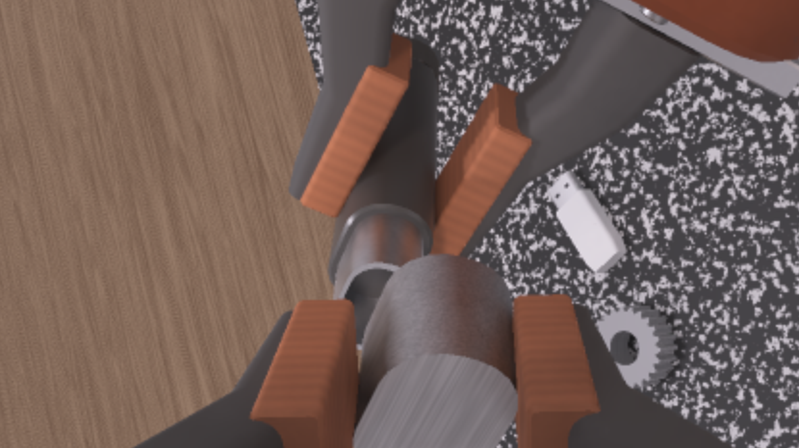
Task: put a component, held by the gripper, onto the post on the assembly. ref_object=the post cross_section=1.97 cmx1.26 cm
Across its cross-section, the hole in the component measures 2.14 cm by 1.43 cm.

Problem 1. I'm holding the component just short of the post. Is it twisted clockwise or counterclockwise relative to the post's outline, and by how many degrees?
Counterclockwise, 2 degrees.

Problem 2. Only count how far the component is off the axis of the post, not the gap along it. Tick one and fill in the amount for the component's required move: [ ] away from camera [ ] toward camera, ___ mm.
Away from camera, 20.0 mm

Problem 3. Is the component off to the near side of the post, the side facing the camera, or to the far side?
near

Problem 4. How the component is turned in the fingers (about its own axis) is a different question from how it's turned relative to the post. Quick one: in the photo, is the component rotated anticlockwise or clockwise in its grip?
It's rotated clockwise in its grip.

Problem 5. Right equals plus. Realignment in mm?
-9.3 mm
